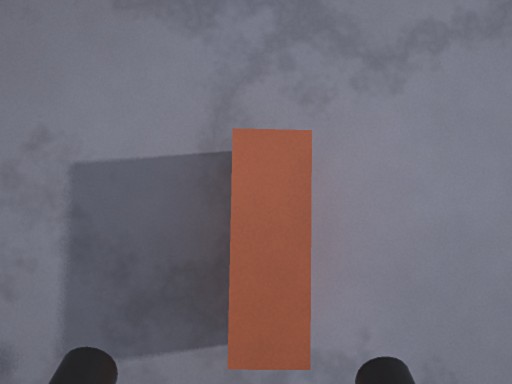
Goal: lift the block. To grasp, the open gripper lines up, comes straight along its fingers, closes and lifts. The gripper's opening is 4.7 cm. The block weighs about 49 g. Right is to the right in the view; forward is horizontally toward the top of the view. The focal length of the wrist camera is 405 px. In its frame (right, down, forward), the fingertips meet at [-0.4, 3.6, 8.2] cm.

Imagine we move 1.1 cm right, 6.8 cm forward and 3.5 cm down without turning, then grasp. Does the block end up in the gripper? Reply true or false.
false
